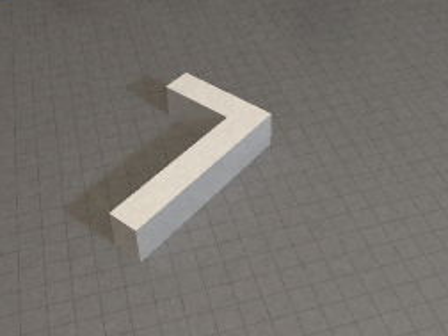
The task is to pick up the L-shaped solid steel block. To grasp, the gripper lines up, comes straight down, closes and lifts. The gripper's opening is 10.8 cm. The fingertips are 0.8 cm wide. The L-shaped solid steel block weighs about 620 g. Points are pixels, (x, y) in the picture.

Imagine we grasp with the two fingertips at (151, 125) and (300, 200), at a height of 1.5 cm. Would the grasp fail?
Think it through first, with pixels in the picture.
Way in: clear.
The fingers overlap it by 1.0 cm from their tips.
Width at the pads: 1.8 cm
Once gripped, the pads press on it head-on.
Weight: about 620 g
Center of mass: (201, 153), 1.2 cm horizontally from the middle of where it's gripped
The pads can hold that.
Answer: No.
